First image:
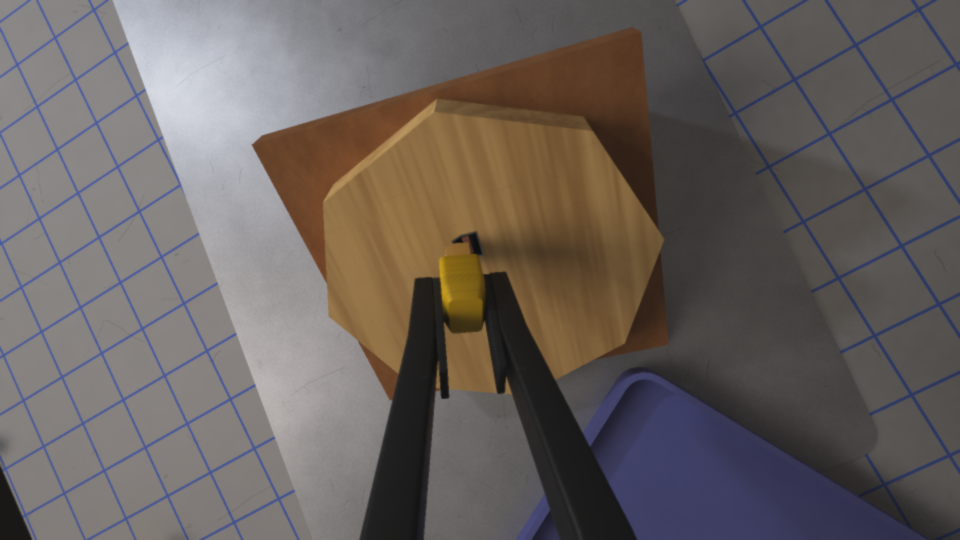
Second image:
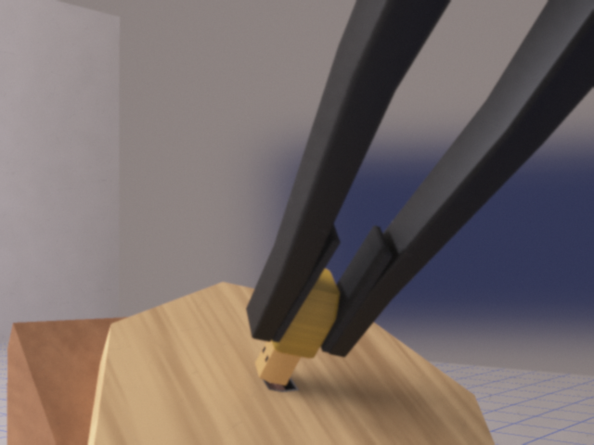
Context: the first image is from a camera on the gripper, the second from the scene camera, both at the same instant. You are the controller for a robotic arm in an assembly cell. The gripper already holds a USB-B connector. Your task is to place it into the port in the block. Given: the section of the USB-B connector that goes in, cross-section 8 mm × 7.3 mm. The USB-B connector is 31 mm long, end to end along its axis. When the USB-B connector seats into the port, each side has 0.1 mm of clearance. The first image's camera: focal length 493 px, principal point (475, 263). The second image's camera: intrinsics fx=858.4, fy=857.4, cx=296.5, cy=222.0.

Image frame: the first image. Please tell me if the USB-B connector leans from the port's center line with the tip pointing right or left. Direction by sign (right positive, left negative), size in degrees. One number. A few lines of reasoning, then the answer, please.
Tip at (456, 253)
30 mm back along its center line: (465, 313)
If it were straight, that would be at (453, 314)
The difference has a component of 11.8 px right
At about 3.83 px/mm, that's 11.8 / 3.83 = 3.1 mm
Its tail end leans asin(3.1 / 30) = 6° that way, so its tip points left
So: -6
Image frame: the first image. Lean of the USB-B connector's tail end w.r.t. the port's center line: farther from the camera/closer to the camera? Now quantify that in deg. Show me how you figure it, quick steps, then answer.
Tip at (456, 253)
30 mm back along its center line: (465, 313)
If it were straight, that would be at (453, 314)
The difference has a component of 0.5 px closer to the camera
At about 3.0 px/mm, that's 0.5 / 3.0 = 0.2 mm
Its tail end leans asin(0.2 / 30) = 0° that way
So: 0°
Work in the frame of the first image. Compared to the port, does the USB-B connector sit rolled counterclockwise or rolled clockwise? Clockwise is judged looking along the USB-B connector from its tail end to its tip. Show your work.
Across its tip, its midline runs from (445, 254) to (468, 253)
Matched to the port, that would run from (445, 257) to (468, 250)
So it's rolled about 15° clockwise
So: Clockwise
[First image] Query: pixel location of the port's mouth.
(467, 246)
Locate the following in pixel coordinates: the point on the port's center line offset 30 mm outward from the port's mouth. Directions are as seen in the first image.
(466, 304)
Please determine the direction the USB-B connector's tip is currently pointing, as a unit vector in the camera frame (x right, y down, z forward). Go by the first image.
[-0.11, -0.54, 0.83]
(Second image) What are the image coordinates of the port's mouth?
(277, 379)
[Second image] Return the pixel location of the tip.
(269, 373)
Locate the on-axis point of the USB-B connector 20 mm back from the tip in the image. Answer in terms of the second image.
(301, 313)
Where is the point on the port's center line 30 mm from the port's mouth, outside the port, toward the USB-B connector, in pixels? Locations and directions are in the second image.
(314, 288)
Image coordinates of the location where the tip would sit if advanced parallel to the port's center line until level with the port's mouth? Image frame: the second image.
(266, 381)
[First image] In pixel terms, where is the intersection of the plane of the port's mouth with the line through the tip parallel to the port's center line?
(457, 249)
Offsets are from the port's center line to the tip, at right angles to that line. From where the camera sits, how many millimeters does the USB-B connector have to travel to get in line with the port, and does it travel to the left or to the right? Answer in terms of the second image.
2.6 mm, to the right
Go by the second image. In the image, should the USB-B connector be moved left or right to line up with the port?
Right
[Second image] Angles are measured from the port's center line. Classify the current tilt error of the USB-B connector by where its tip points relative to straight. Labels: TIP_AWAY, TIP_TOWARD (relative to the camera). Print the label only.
TIP_TOWARD
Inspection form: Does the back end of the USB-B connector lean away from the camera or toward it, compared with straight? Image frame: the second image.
The back end leans 3° away from the camera.
